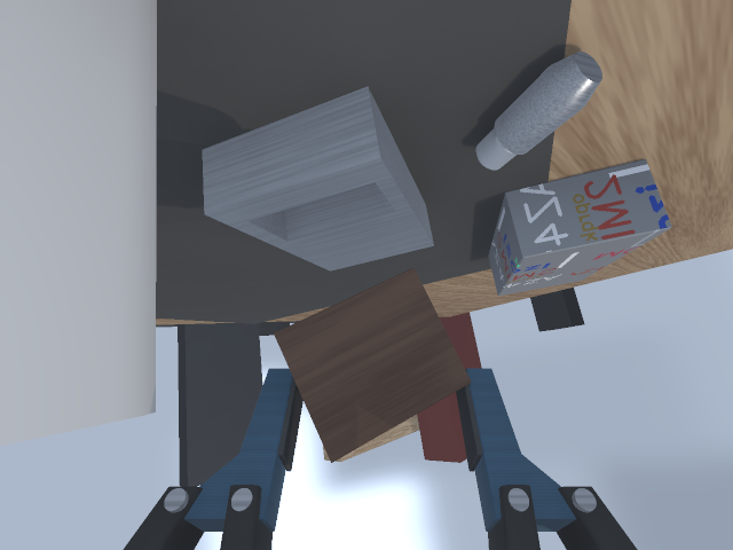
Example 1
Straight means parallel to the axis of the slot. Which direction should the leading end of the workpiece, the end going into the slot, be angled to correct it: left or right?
right
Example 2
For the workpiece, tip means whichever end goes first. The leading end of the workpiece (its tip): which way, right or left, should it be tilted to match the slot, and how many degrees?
Right, 18°
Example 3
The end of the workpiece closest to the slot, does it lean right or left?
It leans left.
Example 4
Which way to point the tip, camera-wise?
Away from the camera.
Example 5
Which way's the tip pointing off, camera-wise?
Toward the camera.
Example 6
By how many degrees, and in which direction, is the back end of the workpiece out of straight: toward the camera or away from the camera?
6°, away from the camera
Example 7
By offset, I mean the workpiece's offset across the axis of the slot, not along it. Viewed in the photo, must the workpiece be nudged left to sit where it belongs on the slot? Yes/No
Yes
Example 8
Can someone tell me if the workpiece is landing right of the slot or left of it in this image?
It's landing right of it.
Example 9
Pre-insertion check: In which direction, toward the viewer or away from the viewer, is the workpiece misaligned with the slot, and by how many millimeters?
Toward the viewer, 2 mm
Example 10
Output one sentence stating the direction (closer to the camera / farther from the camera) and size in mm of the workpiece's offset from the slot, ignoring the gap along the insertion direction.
The workpiece is 2 mm closer to the camera.
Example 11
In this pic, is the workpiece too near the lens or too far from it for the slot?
Too near
